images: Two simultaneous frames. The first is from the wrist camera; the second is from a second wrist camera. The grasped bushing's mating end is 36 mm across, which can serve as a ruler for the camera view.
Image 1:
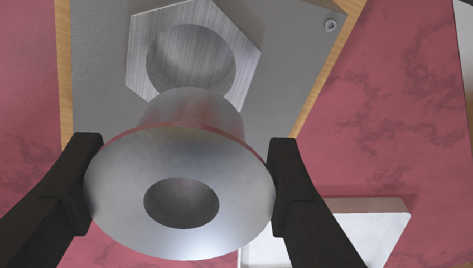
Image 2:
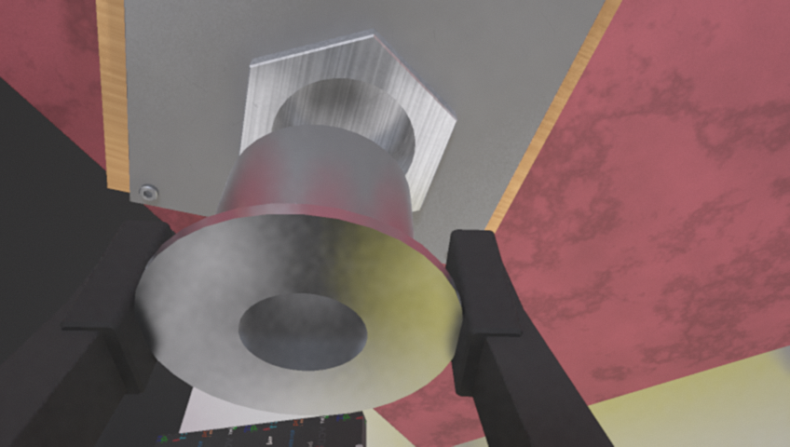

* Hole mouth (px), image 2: [343, 146]

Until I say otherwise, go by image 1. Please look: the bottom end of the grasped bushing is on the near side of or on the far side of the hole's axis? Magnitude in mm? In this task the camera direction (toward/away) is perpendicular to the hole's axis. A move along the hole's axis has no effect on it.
7 mm to the far side
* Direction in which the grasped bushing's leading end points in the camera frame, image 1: [-0.03, -0.57, 0.82]
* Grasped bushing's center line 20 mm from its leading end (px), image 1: [186, 174]
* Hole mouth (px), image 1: [191, 69]
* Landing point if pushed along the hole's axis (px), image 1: [198, 85]

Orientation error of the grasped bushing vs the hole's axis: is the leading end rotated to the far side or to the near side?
Far side
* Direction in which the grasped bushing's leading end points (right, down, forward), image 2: [-0.03, -0.66, 0.75]
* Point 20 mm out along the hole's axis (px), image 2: [339, 191]
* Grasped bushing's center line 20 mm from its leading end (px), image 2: [310, 278]
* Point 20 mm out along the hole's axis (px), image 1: [186, 93]
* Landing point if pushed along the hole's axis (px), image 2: [331, 119]
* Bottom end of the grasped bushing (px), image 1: [192, 134]

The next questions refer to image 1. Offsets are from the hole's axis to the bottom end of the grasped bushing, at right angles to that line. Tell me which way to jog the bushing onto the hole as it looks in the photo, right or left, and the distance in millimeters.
Left, 4 millimeters

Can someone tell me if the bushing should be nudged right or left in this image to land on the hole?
It should be nudged left.
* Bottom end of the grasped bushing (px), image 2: [320, 204]
